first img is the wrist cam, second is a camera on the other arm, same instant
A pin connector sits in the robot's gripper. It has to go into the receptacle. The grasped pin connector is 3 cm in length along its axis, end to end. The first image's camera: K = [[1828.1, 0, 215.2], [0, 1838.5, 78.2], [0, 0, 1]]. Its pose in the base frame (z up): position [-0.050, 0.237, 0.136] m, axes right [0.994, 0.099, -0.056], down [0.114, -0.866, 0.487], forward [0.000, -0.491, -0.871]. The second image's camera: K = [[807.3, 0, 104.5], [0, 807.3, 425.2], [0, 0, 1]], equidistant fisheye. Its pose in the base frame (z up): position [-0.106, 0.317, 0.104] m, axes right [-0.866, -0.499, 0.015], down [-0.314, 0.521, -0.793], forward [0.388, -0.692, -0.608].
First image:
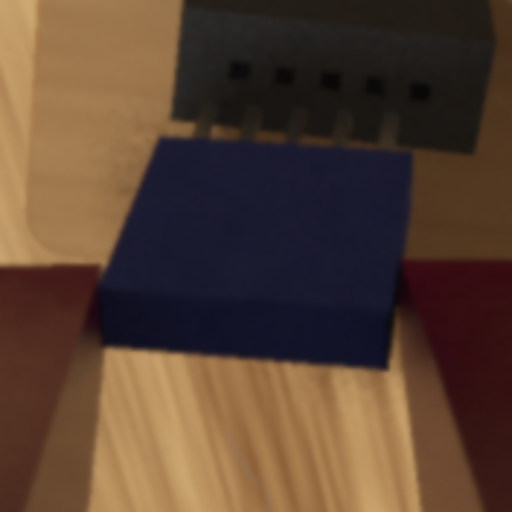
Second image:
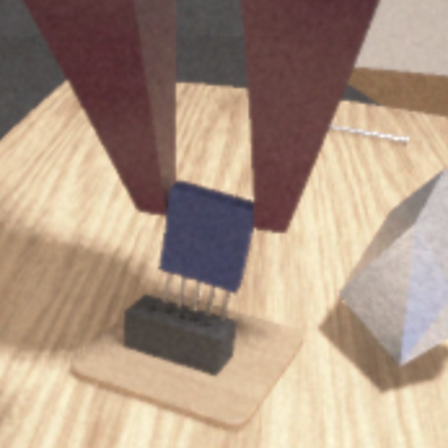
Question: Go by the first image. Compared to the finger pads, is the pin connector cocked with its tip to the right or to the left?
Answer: right
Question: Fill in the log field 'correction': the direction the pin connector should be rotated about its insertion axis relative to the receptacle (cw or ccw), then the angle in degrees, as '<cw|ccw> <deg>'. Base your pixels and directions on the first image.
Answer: cw 7
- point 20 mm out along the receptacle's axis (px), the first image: (330, 228)
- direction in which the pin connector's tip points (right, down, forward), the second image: [-0.09, 0.73, 0.68]
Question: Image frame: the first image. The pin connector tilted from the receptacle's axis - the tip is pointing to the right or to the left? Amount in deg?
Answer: right, 6 deg
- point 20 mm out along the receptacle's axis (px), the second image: (186, 236)
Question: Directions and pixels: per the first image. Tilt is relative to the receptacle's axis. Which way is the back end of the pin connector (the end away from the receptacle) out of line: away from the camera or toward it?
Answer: Toward it
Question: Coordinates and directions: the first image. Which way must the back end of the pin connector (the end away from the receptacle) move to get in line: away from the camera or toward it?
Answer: Away from the camera
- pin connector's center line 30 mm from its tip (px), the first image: (241, 331)
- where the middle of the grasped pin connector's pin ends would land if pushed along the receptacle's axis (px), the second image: (193, 313)
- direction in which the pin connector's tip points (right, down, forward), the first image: [0.16, -0.44, 0.89]
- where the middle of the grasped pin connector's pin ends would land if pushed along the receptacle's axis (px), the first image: (300, 107)
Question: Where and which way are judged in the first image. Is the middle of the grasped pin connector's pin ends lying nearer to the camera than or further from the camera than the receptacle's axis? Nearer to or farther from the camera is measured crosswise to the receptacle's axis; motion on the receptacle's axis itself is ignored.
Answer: further
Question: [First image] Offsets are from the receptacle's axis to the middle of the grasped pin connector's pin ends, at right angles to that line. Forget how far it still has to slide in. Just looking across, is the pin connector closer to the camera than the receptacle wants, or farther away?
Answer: farther away
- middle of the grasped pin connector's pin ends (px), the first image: (300, 113)
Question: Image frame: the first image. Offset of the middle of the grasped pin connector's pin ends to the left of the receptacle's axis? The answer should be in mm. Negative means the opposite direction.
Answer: 2.3
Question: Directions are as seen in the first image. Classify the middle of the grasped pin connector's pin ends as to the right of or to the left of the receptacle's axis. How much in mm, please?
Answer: left, 2.3 mm
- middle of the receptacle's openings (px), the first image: (330, 82)
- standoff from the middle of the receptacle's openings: 1.0 mm
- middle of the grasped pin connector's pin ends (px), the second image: (193, 309)
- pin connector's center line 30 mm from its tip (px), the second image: (215, 194)
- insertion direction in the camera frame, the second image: [-0.01, 0.79, 0.61]
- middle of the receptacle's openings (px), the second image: (180, 315)
